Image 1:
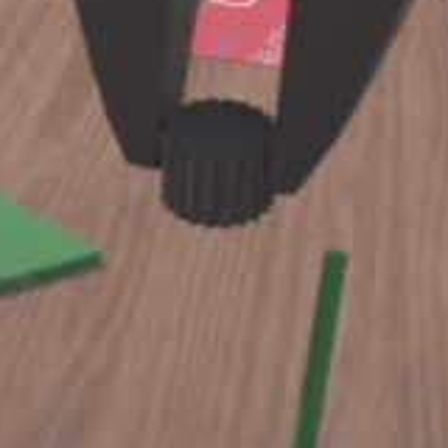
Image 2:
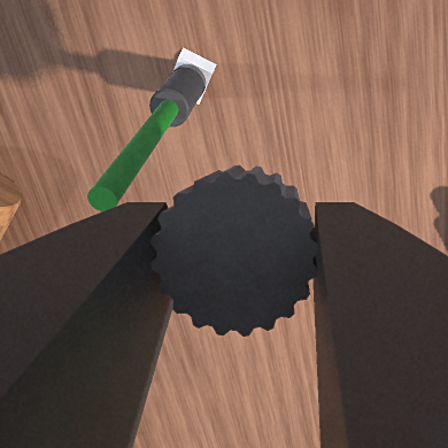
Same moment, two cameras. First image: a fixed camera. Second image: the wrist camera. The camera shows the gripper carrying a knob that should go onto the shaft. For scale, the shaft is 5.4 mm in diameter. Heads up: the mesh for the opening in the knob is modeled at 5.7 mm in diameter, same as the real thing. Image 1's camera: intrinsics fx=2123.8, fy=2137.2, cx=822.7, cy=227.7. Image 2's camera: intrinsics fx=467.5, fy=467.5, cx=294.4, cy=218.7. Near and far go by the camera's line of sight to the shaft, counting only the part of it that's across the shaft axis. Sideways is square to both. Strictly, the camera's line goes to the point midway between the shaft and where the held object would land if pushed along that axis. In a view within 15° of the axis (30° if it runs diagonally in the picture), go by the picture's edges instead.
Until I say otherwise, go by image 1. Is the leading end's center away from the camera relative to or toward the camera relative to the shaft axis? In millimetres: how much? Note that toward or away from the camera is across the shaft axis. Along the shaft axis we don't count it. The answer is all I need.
Away, 7.7 mm
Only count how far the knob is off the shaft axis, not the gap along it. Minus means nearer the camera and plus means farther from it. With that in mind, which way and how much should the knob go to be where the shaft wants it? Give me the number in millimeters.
-7.7 mm
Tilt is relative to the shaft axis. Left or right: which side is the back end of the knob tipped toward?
Left
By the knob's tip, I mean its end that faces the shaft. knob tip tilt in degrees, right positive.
4
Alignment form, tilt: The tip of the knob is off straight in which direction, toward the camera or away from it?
The tip is off straight by 21° away from the camera.
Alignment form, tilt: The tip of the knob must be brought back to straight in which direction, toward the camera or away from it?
The tip must be brought back 21° toward the camera.
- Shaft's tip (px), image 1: (336, 253)
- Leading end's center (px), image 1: (218, 196)
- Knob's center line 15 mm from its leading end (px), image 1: (220, 139)
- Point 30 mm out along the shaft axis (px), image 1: (358, 119)
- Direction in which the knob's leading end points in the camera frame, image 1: [-0.19, 0.80, 0.57]
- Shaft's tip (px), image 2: (102, 199)
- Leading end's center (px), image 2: (245, 232)
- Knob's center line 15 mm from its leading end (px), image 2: (237, 252)
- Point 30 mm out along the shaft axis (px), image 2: (22, 307)
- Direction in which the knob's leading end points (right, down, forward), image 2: [-0.02, -0.17, 0.99]
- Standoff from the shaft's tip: 6.5 mm
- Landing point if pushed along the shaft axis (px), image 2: (248, 213)
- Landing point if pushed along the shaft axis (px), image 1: (213, 225)
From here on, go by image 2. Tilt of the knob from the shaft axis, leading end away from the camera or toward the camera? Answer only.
Away
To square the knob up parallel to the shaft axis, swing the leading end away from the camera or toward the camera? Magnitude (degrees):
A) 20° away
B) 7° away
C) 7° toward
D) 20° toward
D
